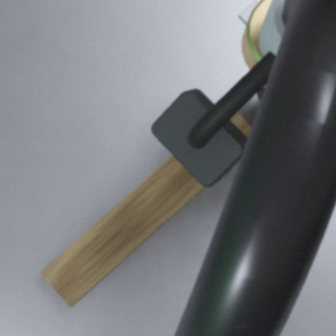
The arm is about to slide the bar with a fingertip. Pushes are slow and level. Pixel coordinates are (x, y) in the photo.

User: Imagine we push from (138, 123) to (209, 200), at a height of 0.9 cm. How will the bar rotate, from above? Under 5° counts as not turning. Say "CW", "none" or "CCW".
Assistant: CW
